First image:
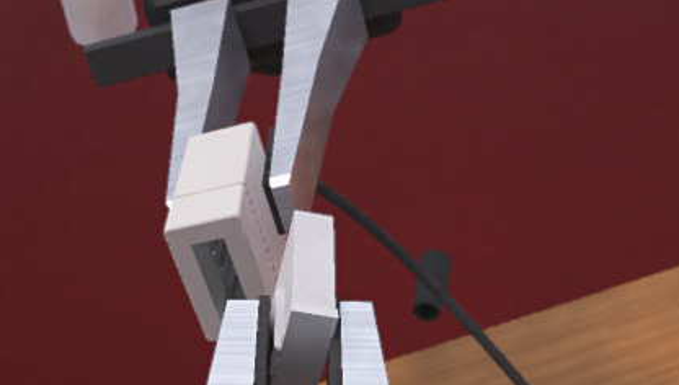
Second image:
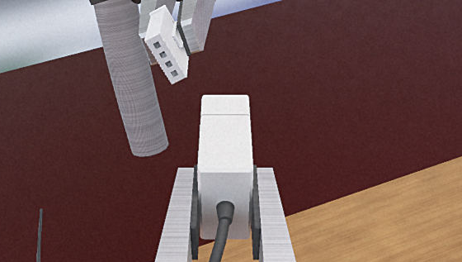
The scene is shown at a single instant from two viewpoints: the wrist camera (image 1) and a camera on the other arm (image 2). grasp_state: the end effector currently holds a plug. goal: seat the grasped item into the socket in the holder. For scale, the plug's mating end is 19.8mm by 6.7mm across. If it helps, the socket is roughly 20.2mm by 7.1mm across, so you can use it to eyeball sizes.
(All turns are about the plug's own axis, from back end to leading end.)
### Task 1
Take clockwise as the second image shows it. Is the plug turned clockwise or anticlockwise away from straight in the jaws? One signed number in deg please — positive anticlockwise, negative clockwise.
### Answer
11

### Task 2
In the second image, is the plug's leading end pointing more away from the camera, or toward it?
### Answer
Toward

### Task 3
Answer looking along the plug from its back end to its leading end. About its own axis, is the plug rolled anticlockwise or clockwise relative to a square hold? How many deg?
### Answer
Clockwise, 11 degrees

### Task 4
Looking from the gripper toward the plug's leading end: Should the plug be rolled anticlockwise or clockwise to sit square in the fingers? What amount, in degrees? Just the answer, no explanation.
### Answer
Anticlockwise, 11 degrees
